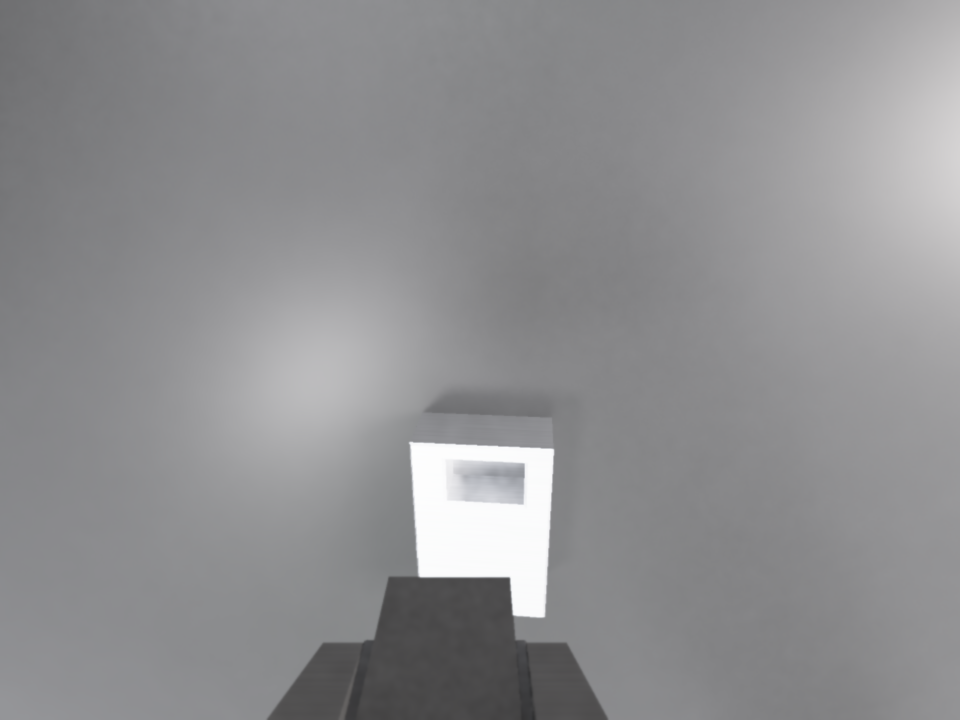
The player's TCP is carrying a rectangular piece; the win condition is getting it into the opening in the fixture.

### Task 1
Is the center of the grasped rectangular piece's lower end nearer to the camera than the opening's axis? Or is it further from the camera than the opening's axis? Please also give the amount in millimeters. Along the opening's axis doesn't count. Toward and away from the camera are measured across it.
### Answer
20 mm nearer
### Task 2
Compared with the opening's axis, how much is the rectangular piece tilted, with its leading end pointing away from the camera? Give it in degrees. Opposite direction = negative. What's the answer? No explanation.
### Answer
5
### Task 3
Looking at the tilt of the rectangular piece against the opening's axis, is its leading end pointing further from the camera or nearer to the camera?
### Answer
Further
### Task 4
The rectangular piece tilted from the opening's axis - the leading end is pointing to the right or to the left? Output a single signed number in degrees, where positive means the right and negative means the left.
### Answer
-5
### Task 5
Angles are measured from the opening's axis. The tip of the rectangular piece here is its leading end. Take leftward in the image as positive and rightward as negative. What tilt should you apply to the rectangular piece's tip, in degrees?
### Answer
-5°
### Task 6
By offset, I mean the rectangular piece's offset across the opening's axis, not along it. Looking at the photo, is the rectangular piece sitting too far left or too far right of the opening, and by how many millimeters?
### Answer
Too far left, 4 mm
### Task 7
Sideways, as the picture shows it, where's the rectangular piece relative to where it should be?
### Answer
Too far left
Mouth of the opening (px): x=484, y=484
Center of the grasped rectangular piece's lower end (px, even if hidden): x=450, y=601
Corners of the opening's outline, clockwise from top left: x=444, y=460, x=525, y=464, x=523, y=506, x=446, y=502
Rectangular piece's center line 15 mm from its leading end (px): x=446, y=662
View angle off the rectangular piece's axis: 43 degrees
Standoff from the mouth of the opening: 69 mm
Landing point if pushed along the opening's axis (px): x=481, y=432
